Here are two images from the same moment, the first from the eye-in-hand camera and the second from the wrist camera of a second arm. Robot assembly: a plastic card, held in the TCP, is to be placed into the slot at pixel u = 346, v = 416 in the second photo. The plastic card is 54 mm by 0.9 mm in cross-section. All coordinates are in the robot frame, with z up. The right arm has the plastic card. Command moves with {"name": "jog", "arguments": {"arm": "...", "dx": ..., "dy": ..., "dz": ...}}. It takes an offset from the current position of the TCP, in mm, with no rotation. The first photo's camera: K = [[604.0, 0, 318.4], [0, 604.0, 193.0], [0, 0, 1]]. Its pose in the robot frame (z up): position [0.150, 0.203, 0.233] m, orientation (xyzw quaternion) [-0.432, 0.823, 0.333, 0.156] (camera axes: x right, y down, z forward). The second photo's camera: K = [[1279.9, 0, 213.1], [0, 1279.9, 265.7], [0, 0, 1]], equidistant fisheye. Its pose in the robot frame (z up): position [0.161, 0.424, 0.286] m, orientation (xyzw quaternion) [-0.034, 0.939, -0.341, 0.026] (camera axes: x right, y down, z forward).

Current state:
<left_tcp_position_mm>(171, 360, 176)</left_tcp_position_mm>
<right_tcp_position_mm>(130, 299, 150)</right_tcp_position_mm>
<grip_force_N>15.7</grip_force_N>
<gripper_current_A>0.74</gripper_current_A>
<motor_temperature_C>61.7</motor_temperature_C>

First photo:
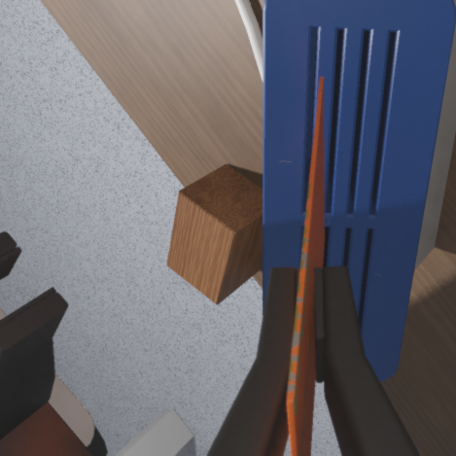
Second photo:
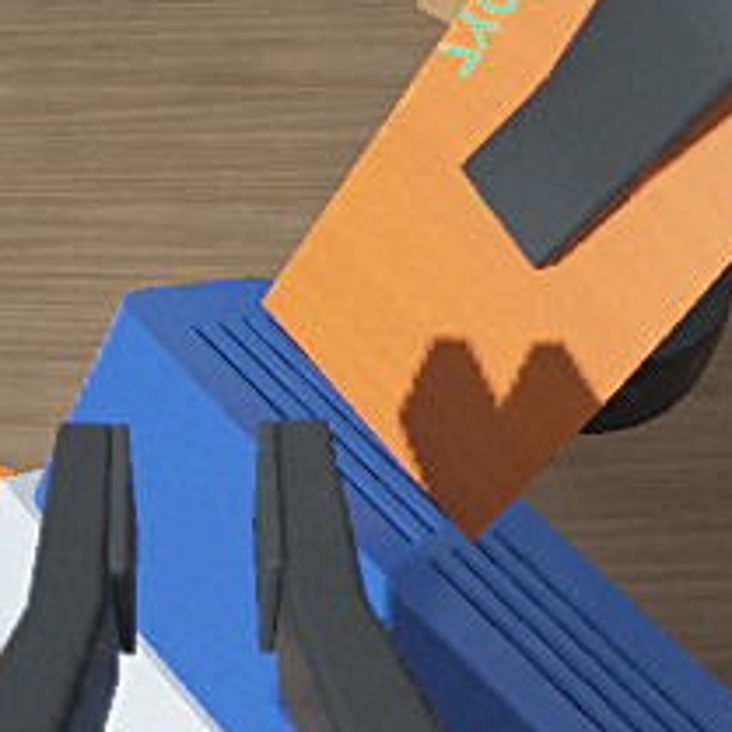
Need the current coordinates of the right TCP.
(130, 299, 150)
